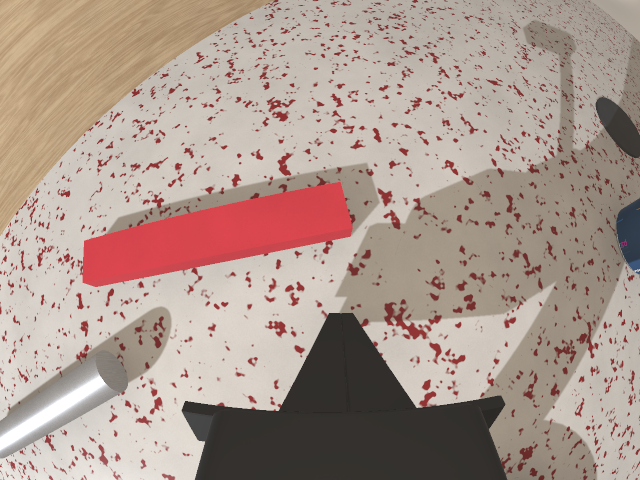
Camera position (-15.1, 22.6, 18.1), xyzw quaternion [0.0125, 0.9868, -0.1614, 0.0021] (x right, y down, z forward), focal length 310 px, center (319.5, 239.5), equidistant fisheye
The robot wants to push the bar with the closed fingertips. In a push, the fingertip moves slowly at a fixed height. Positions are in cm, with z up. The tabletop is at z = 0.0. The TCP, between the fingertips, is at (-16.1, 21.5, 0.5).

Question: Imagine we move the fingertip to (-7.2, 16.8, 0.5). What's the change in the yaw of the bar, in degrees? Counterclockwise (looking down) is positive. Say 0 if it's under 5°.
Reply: 0

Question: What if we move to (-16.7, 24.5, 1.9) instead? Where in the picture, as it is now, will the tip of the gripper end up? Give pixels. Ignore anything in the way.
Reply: (354, 375)

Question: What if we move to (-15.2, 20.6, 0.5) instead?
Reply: (323, 305)

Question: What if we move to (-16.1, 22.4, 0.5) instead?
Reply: (341, 336)

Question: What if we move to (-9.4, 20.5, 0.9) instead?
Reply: (222, 302)
